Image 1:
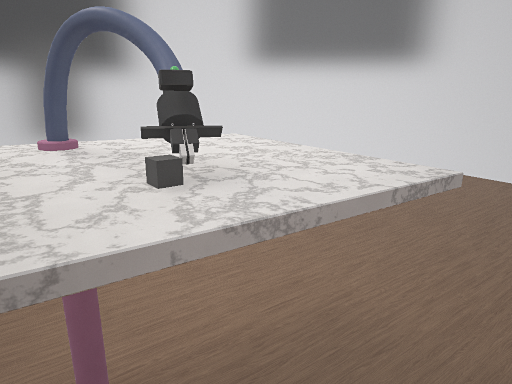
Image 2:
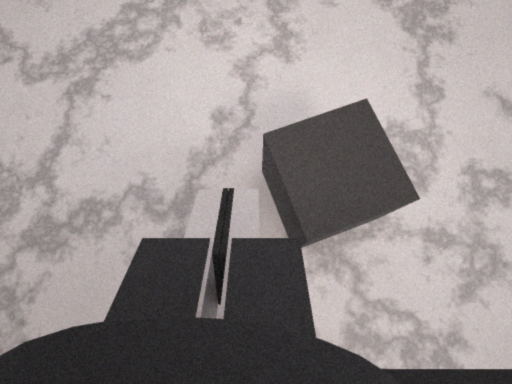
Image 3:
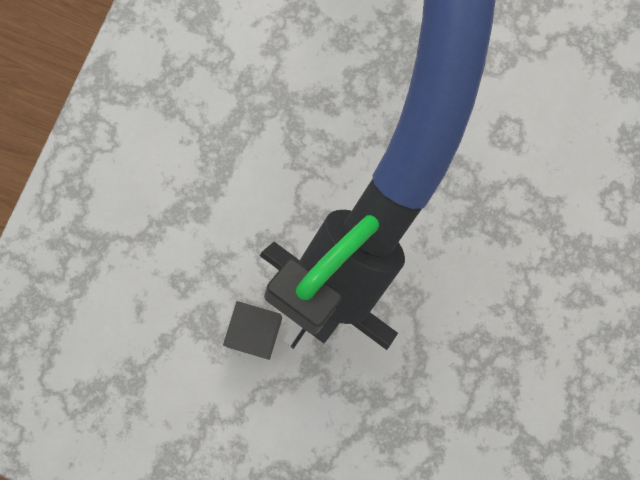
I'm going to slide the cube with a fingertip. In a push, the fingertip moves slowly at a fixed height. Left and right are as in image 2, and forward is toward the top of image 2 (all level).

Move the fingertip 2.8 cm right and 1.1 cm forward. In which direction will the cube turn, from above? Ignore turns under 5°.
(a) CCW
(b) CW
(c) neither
c
